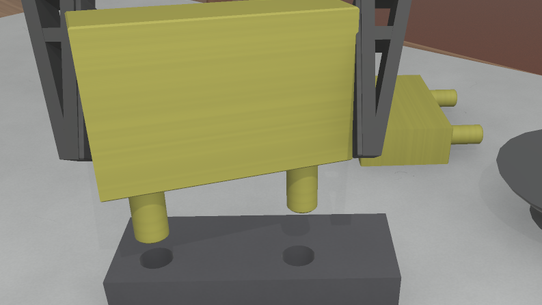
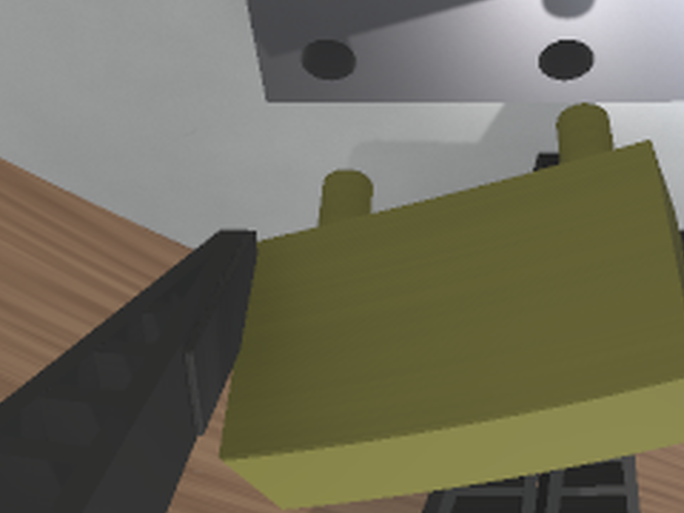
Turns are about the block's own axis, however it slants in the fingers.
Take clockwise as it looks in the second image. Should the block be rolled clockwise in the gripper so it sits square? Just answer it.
yes
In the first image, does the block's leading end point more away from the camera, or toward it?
away
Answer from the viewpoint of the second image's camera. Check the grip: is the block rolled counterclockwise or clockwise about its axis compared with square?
counterclockwise
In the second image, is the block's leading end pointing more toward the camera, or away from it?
away
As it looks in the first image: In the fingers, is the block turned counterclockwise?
yes
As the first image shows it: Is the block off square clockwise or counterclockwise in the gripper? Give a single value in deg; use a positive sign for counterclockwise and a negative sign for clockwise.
+21
